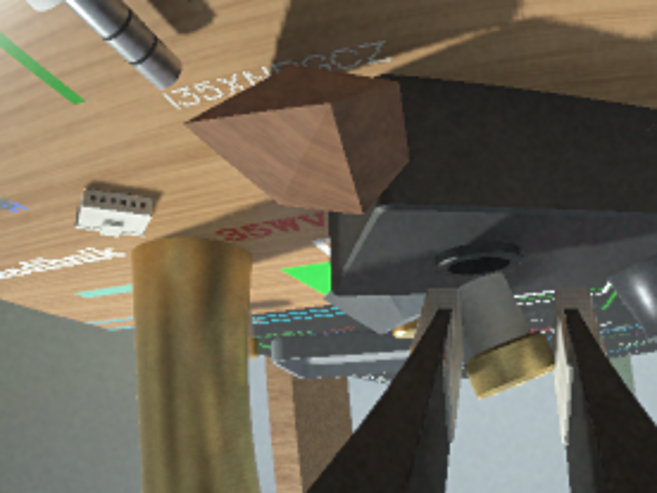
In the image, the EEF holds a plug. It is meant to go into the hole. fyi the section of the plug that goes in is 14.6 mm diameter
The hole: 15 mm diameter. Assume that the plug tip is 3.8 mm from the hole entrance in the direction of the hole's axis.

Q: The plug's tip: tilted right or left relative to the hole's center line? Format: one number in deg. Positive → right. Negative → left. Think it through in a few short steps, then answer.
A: Tip at (477,284)
20 mm back along its center line: (509,362)
If it were straight, that would be at (487,367)
The difference has a component of 22.2 px right
At about 4.3 px/mm, that's 22.2 / 4.3 = 5.2 mm
Its tail end leans asin(5.2 / 20) = 15° that way, so its tip points left
So: -15
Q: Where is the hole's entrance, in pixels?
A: (479,266)
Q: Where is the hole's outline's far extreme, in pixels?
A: (479,273)
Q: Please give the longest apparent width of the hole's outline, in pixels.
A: 63 px
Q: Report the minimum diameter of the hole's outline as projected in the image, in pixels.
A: 16 px
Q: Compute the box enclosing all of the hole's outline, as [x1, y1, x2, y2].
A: [447, 257, 510, 274]
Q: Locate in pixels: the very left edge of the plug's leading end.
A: (452,294)
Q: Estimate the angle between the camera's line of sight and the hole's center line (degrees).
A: 75 degrees
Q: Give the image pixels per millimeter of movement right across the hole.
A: 4.2
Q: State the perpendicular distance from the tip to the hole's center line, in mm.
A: 2.7 mm
